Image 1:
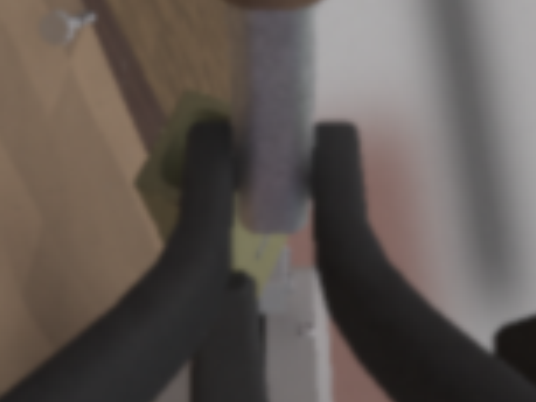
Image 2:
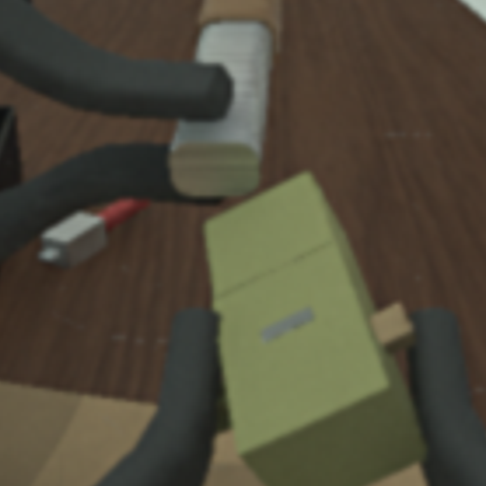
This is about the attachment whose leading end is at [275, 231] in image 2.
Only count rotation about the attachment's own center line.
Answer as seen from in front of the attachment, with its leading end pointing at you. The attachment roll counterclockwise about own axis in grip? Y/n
no

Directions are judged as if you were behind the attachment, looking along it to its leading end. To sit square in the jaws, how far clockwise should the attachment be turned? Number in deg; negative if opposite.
+25

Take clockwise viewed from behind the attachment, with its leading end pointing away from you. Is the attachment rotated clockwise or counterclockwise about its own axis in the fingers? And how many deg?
25 degrees counterclockwise

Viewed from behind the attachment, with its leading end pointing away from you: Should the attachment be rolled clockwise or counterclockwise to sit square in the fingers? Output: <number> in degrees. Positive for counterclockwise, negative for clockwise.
-25
